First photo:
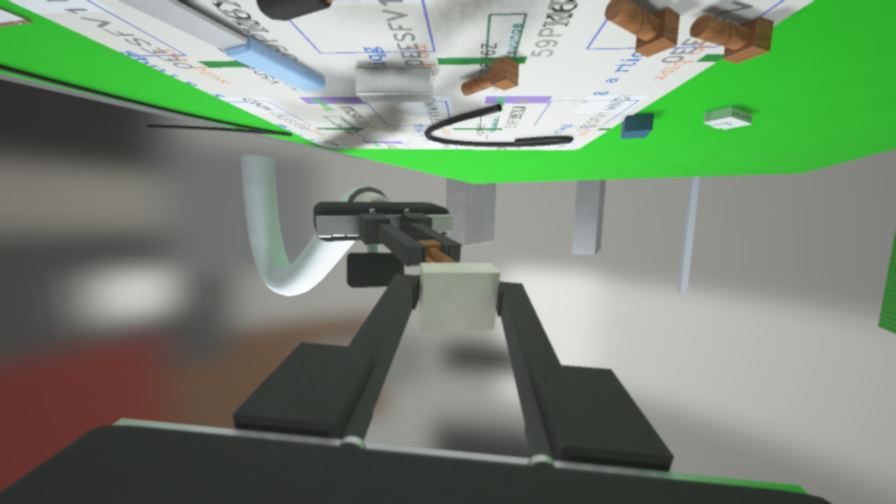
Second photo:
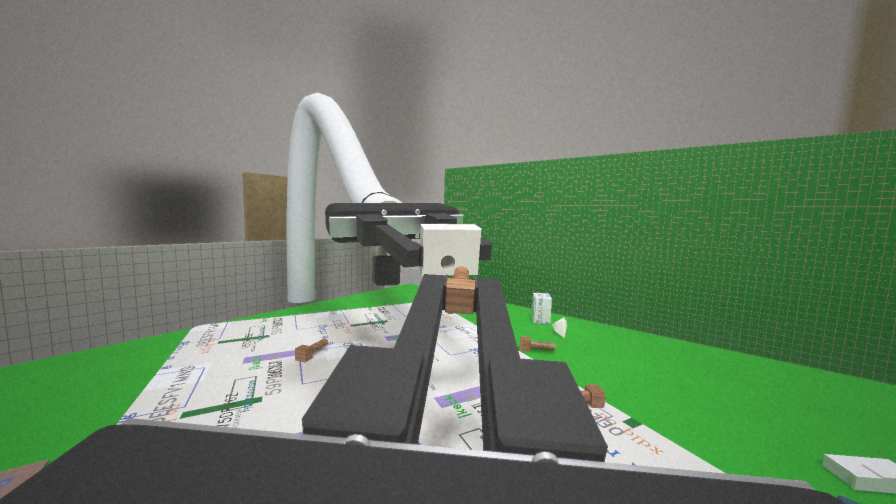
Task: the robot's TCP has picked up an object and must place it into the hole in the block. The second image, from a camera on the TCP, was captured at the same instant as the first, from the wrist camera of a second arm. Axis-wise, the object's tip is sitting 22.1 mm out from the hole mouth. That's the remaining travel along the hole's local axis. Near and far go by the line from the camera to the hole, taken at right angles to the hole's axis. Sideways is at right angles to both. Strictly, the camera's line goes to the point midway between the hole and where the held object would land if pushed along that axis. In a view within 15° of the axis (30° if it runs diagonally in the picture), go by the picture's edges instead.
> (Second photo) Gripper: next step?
Tilt the object's rear end 15° right, pivoting on its tip. Shift the object 3.8 mm left. Then slide it straight in.
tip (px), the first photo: [450, 266]
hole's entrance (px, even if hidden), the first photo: [450, 278]
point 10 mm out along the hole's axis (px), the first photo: [447, 272]
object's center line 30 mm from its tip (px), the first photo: [431, 253]
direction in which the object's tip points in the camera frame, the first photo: [0.43, 0.26, -0.86]
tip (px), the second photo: [461, 273]
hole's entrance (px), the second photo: [447, 262]
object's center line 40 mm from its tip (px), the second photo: [459, 300]
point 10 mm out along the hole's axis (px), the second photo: [451, 267]
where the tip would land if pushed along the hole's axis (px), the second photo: [453, 262]
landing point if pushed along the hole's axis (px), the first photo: [457, 279]
